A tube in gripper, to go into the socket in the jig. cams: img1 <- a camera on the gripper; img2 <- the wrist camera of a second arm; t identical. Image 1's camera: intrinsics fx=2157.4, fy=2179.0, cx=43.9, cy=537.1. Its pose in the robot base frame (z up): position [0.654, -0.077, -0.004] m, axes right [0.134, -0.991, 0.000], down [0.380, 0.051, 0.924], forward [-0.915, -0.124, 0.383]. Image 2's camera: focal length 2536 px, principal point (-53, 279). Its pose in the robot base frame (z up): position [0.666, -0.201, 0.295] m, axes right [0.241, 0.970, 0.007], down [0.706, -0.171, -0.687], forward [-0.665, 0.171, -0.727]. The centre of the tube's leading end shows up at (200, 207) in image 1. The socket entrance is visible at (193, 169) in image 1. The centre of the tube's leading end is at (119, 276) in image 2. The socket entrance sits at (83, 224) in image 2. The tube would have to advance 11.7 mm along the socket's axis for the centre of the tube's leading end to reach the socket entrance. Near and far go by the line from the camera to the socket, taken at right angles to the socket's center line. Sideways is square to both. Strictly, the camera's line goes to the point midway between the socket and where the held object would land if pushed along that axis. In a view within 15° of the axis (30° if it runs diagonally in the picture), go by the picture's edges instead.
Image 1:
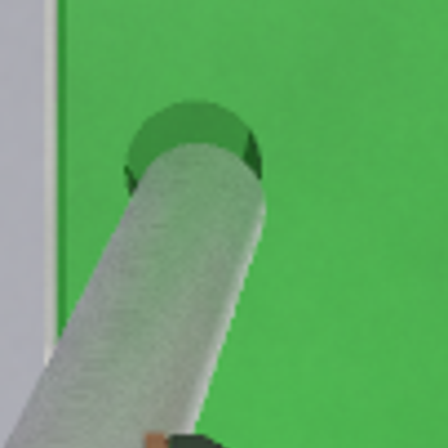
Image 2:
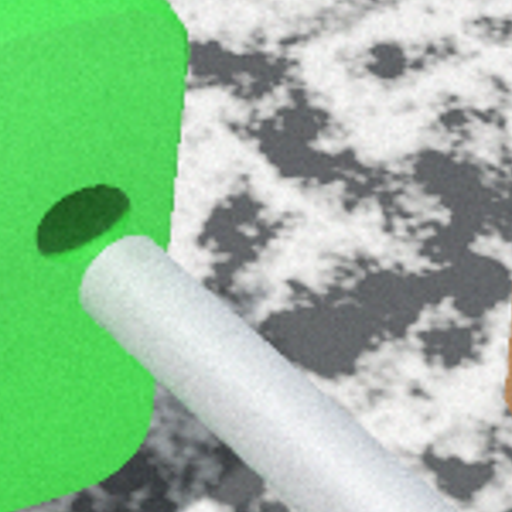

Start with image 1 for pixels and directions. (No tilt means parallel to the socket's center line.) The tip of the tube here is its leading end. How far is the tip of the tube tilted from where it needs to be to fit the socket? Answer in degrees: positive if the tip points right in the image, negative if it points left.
+11.7°
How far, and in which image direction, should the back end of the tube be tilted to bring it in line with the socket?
11.7° to the right
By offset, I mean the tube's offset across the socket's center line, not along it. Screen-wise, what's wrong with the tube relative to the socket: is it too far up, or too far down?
It's too far down on the screen.
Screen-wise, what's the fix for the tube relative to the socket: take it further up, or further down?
Take it further up on the screen.
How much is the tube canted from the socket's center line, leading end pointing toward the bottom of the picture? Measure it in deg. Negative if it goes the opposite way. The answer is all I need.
-5.4
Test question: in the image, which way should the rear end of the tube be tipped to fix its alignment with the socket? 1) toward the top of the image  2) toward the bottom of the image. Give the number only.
1
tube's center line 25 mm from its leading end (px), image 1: (161, 299)
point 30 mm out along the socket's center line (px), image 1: (214, 244)
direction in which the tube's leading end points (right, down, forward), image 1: [0.20, -0.46, 0.86]
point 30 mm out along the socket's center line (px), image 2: (176, 377)
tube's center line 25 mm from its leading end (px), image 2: (235, 382)
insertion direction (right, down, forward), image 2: [-0.37, -0.68, 0.64]
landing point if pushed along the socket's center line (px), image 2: (84, 218)
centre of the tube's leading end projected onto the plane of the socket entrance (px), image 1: (192, 180)
